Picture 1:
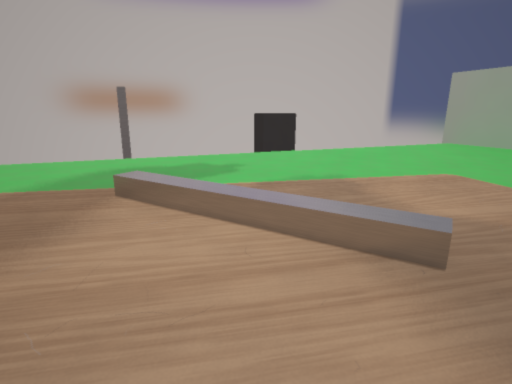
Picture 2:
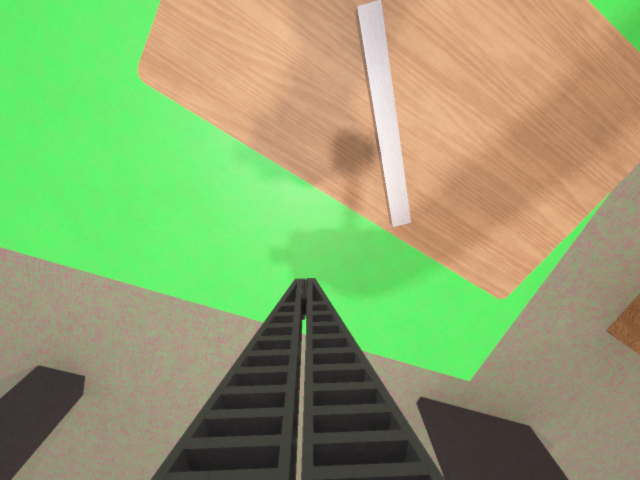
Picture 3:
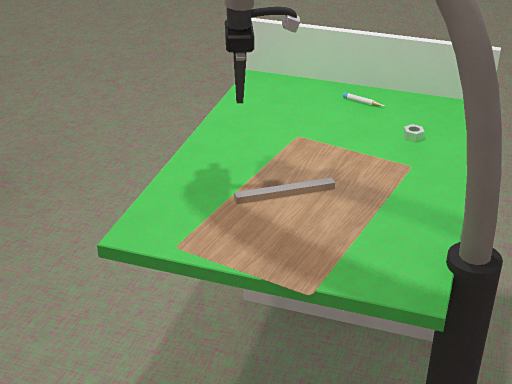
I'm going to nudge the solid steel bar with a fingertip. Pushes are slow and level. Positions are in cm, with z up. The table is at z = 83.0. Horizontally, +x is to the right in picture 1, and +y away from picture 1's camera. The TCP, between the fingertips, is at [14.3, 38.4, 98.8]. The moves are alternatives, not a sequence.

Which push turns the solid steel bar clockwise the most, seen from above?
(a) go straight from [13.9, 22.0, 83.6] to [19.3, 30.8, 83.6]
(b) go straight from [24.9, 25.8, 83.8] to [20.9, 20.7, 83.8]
(b)

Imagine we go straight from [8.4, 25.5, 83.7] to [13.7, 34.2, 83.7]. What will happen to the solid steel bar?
It slides, and turns clockwise by about 40° (seen from above).

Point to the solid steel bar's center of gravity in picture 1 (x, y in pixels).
[241, 204]
